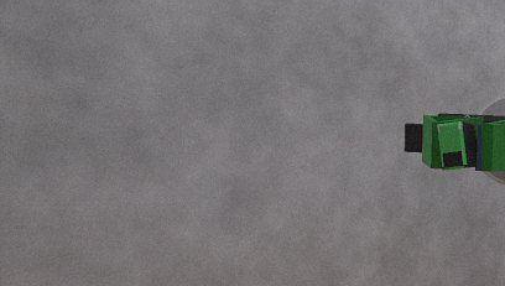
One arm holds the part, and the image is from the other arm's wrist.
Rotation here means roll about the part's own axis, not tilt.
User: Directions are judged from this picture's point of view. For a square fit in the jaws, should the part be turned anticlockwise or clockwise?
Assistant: clockwise

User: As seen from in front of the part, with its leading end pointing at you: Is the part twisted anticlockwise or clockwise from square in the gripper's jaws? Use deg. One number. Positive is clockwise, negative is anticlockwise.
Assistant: -9.6

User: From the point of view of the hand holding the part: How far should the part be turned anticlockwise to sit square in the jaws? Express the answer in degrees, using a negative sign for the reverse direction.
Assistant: +9.6
